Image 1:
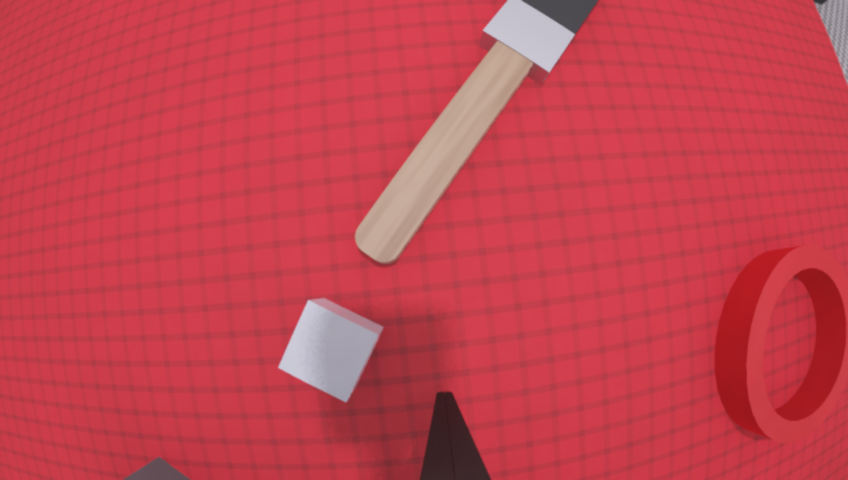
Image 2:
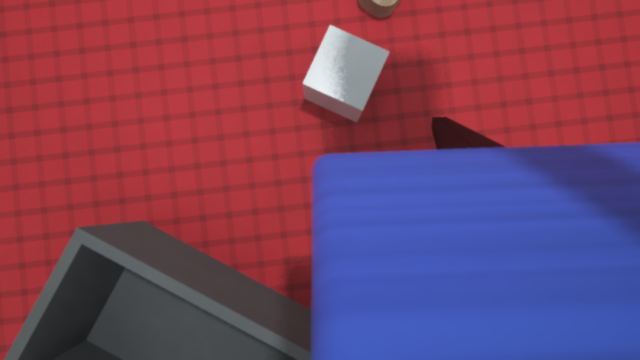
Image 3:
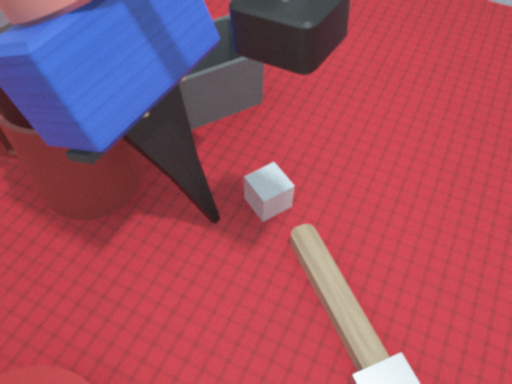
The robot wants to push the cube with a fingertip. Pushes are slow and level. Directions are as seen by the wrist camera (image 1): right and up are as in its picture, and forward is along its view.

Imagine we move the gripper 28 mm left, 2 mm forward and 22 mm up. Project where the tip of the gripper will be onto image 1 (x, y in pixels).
[369, 338]

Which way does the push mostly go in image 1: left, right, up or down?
left

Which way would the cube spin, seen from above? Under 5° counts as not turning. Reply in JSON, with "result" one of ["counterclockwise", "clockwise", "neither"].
{"result": "counterclockwise"}
